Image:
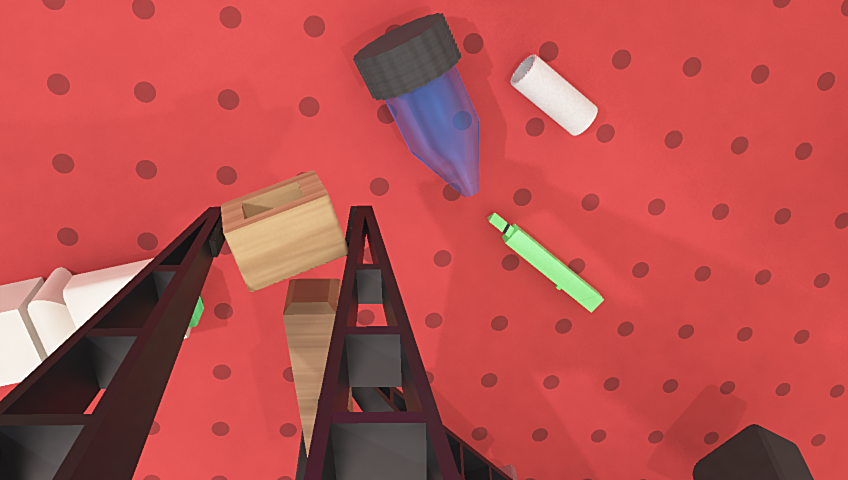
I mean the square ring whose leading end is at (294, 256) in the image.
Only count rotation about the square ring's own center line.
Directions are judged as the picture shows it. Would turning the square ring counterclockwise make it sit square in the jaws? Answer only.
No

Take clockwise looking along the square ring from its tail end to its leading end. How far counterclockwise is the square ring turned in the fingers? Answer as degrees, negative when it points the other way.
16
